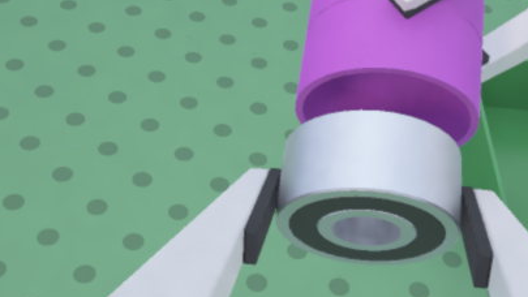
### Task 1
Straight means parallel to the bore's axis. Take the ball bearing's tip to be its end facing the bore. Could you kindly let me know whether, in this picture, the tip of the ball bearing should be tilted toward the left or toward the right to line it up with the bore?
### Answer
The tip should be tilted toward the right.

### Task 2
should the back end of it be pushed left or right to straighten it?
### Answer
left

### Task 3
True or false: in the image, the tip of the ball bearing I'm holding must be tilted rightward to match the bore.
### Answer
True

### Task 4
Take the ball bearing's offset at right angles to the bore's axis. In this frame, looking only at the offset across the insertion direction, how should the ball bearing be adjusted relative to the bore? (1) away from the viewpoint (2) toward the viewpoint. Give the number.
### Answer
1

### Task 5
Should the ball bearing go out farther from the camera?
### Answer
Yes

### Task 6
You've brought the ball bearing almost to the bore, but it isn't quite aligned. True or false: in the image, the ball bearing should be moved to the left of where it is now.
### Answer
False

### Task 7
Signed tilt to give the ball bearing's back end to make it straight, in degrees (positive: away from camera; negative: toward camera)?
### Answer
+3°
